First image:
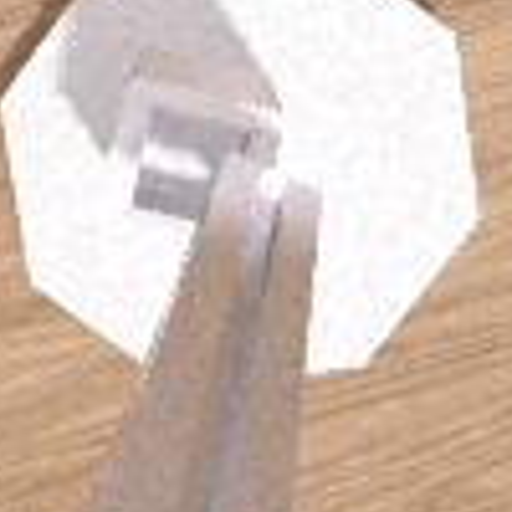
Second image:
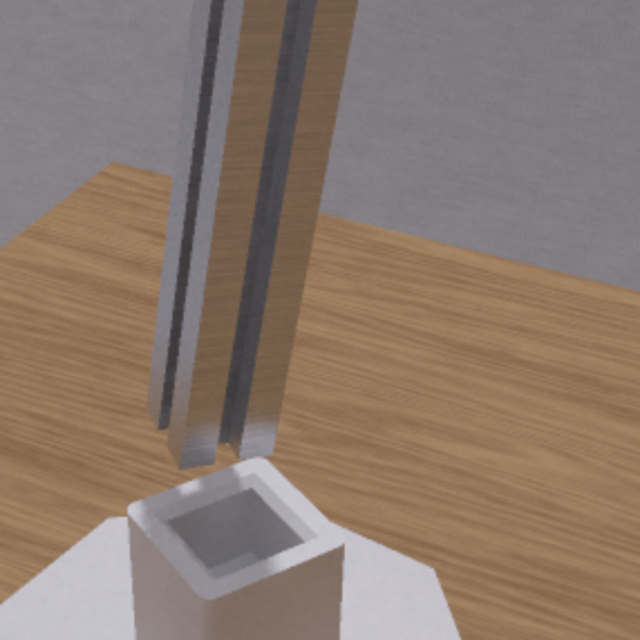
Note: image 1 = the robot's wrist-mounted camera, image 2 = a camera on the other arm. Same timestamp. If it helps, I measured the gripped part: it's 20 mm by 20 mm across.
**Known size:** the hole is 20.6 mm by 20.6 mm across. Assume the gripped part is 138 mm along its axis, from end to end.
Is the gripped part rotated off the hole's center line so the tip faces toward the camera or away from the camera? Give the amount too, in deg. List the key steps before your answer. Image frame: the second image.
If it were straight, the gripped part would be seen about 53° from end-on
It's seen about 52° from end-on
Its rear end leans 53 - 52 = 1° toward the camera, so its tip points away from the camera
Final answer: 1° away

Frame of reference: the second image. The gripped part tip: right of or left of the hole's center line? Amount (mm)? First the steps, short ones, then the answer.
Tip at (208,431), hole at (235,524)
Gap along the axis ≈ 13.5 mm
Pushed straight in, it lands at (209,483)
Its miss has a component of 24.8 px left
Scale that way ≈ 4.87 px/mm
Offset = 24.8 / 4.87 = 5.1 mm
Final answer: 5.1 mm left

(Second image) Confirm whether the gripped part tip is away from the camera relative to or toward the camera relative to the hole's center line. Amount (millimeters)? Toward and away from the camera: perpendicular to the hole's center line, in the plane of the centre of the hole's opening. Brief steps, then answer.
The second image: tip at (208,431), hole at (235,524)
The first image: tip at (255,215), hole at (189,172)
Let g be the gap along the axis, d the offset away from the second image's camera, and s the offset to the right in the second image
s ≈ -5.1 mm
In the second image it looks 18.9 mm out along the axis: 0.76 g + 0.65 d + 0.01 s = 18.9
In the first image it looks 13.4 mm across the axis (right is positive): 0.76 d - 0.65 s = 13.4
Solving: g = 13.6 mm, d = 13.3 mm
Final answer: 13.3 mm away

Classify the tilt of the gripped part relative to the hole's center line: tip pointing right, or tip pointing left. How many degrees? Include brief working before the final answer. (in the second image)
Tip at (208,431)
50 mm back along its center line: (241,218)
If it were straight, that would be at (204,212)
The difference has a component of 36.7 px right
At about 5.5 px/mm, that's 36.7 / 5.5 = 6.7 mm
Its rear end leans asin(6.7 / 50) = 8° that way, so its tip points left
Final answer: 8° left

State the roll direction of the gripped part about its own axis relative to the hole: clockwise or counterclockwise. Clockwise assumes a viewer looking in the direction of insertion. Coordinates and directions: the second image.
Clockwise

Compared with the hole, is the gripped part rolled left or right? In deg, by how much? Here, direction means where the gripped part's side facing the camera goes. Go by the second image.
9° left
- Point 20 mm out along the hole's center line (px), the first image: (188,194)
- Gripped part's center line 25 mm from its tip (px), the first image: (244,259)
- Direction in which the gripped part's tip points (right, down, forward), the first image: [0.15, -0.21, 0.97]
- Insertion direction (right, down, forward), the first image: [0.04, -0.14, 0.99]
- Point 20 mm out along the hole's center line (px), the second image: (234,445)
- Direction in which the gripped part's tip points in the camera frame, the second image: [-0.17, 0.77, 0.62]
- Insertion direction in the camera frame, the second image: [-0.03, 0.79, 0.61]
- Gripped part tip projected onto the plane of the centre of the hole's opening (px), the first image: (253,199)

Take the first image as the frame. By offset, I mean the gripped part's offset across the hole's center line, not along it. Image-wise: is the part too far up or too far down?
Too far down
